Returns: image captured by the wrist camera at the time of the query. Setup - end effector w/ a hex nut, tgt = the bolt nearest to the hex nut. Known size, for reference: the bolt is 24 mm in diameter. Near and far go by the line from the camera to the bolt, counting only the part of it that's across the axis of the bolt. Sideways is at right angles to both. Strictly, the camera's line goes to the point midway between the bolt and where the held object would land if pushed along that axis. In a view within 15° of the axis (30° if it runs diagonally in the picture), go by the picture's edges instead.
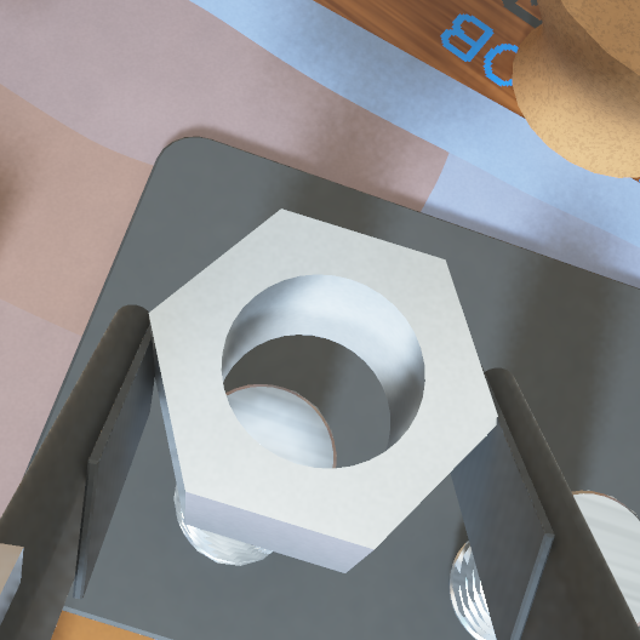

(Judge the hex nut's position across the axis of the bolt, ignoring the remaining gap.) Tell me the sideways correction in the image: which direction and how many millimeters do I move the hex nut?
Left, 2 mm
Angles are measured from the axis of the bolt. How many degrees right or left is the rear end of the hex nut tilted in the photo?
3° left.
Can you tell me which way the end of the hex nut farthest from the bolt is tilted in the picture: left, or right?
Left
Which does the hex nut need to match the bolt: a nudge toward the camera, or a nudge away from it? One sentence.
It needs a nudge toward the camera.
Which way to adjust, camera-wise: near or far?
Near.
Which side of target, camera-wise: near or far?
Far.
